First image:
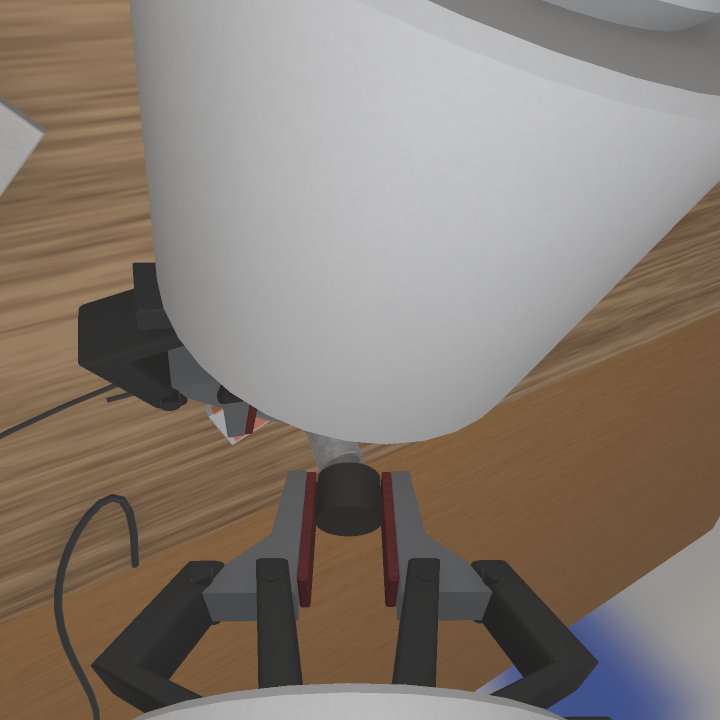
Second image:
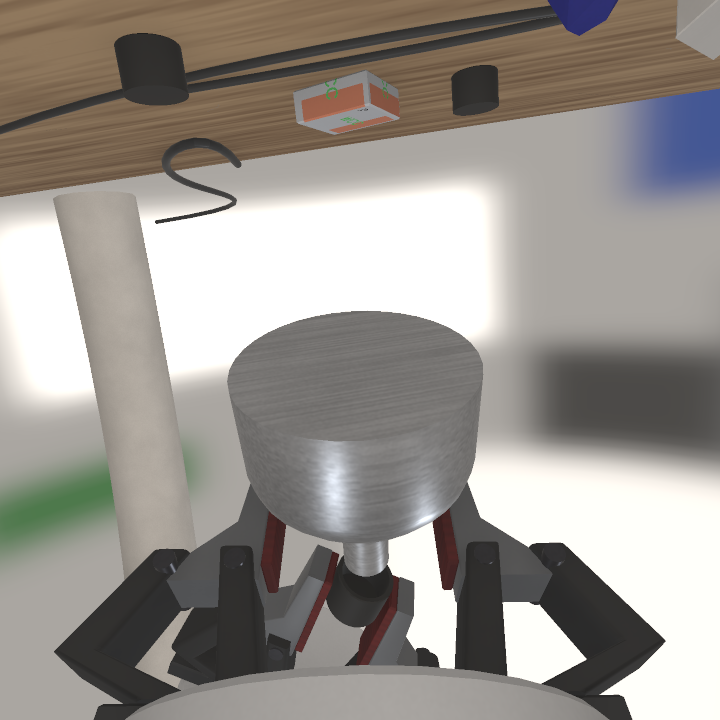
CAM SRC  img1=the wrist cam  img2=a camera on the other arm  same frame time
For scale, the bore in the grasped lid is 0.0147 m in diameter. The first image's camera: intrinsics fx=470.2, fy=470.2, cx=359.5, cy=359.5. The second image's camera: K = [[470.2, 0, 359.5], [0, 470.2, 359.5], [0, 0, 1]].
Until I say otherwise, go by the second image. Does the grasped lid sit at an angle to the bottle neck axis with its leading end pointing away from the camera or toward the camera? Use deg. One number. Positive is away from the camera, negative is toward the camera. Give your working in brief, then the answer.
Leading end at [366, 574]
10 mm back along its center line: [355, 594]
If it were straight, that would be at [367, 595]
The difference has a component of 0.8 px away from the camera
At about 3.04 px/mm, that's 0.8 / 3.04 = 0.3 mm
Its rear end leans asin(0.3 / 10) = 2° that way, so its leading end points toward the camera
So: -2

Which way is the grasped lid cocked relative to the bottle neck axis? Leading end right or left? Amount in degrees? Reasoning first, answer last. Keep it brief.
Leading end at [366, 574]
10 mm back along its center line: [355, 594]
If it were straight, that would be at [367, 595]
The difference has a component of 11.8 px left
At about 3.28 px/mm, that's 11.8 / 3.28 = 3.6 mm
Its rear end leans asin(3.6 / 10) = 21° that way, so its leading end points right
So: Right, 21°

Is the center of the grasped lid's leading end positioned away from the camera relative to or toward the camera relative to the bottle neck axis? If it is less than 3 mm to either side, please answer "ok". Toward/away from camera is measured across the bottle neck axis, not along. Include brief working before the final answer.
The second image: leading end at [366, 574], bottle neck at [366, 557]
The first image: leading end at [348, 478], bottle neck at [342, 465]
Let g be the gap along the axis, d the offset away from the second image's camera, and s the offset to the right in the second image
s ≈ -0.4 mm
In the second image it looks 4.6 mm out along the axis: 0.61 g - 0.79 d = 4.6
In the first image it looks 3.9 mm out along the axis: 0.89 g + 0.41 d + 0.18 s = 3.9
Solving: g = 5.3 mm, d = -1.8 mm
So: ok

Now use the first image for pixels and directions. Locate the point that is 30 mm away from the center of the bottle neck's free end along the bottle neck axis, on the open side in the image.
[383, 567]

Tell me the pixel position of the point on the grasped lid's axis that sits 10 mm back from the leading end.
[348, 512]

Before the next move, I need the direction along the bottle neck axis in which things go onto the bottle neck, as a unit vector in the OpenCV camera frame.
[-0.36, -0.71, 0.60]

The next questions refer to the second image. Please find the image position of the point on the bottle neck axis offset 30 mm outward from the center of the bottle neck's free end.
[370, 618]

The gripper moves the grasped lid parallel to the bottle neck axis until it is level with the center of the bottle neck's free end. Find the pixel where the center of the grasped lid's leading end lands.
[365, 562]

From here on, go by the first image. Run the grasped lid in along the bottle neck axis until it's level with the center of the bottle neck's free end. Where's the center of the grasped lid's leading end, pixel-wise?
[342, 462]
